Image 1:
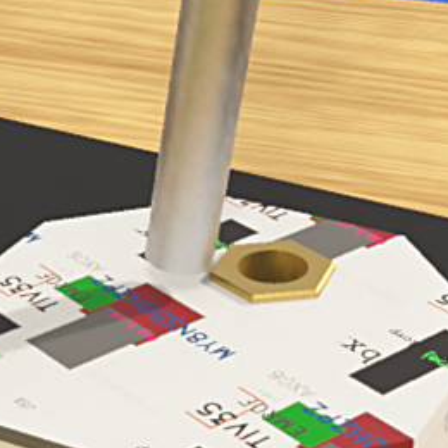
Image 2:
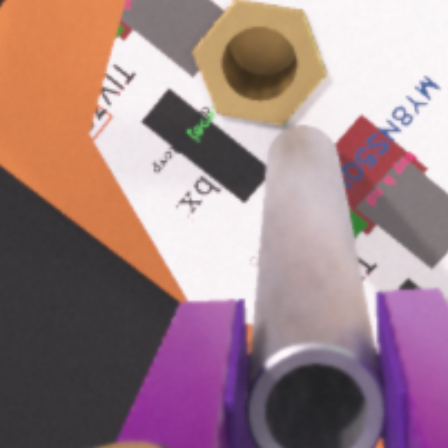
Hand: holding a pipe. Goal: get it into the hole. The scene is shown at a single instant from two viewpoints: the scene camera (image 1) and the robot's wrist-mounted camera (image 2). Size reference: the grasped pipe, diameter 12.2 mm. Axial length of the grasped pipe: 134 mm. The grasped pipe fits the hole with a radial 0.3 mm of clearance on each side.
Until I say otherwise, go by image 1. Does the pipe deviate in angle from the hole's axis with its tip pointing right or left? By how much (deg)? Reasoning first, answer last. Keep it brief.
Tip at (178, 256)
30 mm back along its center line: (204, 99)
If it were straight, that would be at (178, 93)
The difference has a component of 25.7 px right
At about 6.13 px/mm, that's 25.7 / 6.13 = 4.2 mm
Its tail end leans asin(4.2 / 30) = 8° that way, so its tip points left
Answer: left, 8 degrees
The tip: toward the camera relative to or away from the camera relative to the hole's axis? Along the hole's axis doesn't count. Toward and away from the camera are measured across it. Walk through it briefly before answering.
Image 1: tip at (178, 256), hole at (272, 266)
Image 2: tip at (302, 160), hole at (259, 64)
Let g be the gap along the axis, d the offset away from image 1's camera, and s the offset to the right in image 1
s ≈ -16.5 mm
In image 1 it looks 1.2 mm out along the axis: 0.88 g + 0.47 d + 0.02 s = 1.2
In image 2 it looks 10.4 mm across the axis (right is positive): -0.94 d - 0.35 s = 10.4
Solving: g = 4.4 mm, d = -4.9 mm
Answer: toward
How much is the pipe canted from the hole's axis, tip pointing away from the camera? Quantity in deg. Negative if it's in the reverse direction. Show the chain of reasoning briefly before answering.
Tip at (178, 256)
30 mm back along its center line: (204, 99)
If it were straight, that would be at (178, 93)
The difference has a component of 3.8 px toward the camera
At about 2.36 px/mm, that's 3.8 / 2.36 = 1.6 mm
Its tail end leans asin(1.6 / 30) = 3° that way, so its tip points away from the camera
Answer: 3
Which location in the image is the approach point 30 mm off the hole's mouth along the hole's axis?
(278, 107)
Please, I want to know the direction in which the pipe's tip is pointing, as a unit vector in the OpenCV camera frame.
[-0.12, 0.78, 0.61]
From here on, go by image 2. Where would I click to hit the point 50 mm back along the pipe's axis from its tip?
(305, 218)
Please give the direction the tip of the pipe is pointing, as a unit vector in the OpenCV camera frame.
[0.02, -0.24, 0.97]
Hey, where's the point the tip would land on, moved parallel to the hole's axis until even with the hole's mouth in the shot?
(303, 152)
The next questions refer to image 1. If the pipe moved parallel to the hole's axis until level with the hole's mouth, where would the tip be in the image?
(178, 278)
